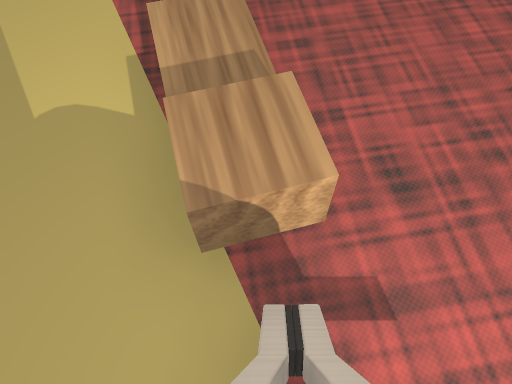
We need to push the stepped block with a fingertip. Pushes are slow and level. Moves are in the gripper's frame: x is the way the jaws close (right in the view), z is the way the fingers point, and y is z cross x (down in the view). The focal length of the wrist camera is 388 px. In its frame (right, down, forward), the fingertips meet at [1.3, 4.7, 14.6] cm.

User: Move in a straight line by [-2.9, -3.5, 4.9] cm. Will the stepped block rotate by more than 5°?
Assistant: Yes
